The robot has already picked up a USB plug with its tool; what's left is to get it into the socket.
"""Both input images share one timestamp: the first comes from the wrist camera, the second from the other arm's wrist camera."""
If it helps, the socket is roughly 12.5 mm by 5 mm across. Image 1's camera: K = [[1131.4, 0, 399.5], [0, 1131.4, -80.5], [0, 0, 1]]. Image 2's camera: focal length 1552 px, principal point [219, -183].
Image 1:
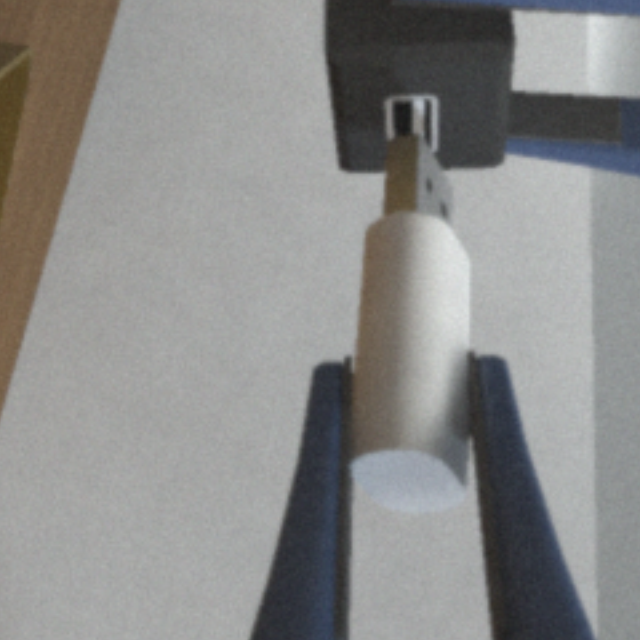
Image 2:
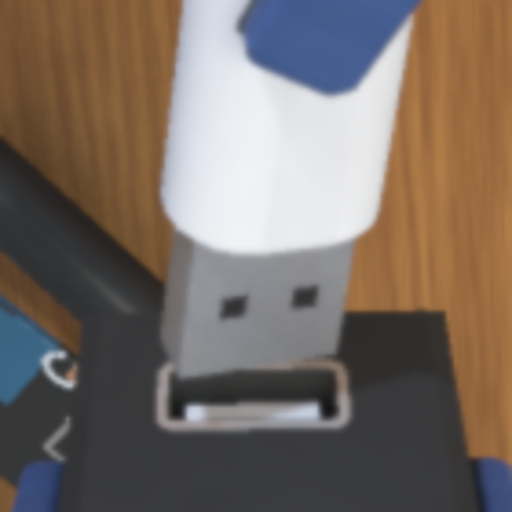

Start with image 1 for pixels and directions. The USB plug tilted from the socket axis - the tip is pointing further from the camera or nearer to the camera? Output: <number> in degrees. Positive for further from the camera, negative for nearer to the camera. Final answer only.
8
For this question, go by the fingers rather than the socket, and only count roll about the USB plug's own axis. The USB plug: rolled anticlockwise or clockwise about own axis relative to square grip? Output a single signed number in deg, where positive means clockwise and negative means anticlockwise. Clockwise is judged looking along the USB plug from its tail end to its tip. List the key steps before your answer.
Across its tip, its midline runs from [404, 167] to [437, 160]
Square in the fingers, that would run from [402, 163] to [438, 164]
So it's rolled about 20° anticlockwise
Answer: -20
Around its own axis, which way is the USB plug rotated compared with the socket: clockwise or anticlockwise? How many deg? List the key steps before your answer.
Across its tip, its midline runs from [404, 167] to [437, 160]
Matched to the socket, that would run from [402, 163] to [438, 164]
So it's rolled about 20° anticlockwise
Answer: anticlockwise, 20°
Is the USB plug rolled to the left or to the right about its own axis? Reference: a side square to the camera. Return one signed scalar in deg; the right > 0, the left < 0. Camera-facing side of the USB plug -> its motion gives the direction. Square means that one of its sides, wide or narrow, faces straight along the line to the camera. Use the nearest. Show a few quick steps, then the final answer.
Across its tip, its midline runs from [404, 167] to [437, 160]
Square to the camera, that would run from [402, 162] to [438, 164]
So it's rolled about 22° to the left
Answer: -22
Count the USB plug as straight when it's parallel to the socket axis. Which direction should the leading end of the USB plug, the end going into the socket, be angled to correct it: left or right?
left
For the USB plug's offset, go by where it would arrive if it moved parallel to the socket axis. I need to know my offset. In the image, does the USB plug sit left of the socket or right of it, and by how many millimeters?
Right of it, 0.9 mm
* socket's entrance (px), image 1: [412, 125]
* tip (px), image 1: [420, 163]
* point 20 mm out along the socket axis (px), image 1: [418, 274]
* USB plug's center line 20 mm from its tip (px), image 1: [415, 308]
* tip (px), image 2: [248, 347]
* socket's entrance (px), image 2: [252, 394]
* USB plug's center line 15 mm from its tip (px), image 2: [274, 169]
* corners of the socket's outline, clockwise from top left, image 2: [168, 369], [336, 368], [340, 420], [165, 421]
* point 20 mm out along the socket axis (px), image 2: [247, 174]
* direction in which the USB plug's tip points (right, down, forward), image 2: [-0.11, 0.93, 0.36]
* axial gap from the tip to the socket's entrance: 5.4 mm
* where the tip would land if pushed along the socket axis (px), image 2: [249, 403]
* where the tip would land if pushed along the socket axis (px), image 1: [418, 126]
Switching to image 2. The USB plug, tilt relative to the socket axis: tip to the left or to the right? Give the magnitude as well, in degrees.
left, 8°
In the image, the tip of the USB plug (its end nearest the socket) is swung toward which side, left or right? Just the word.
left
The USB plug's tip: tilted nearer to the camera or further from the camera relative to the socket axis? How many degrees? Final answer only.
nearer, 4°
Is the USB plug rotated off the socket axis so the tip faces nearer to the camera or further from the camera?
nearer
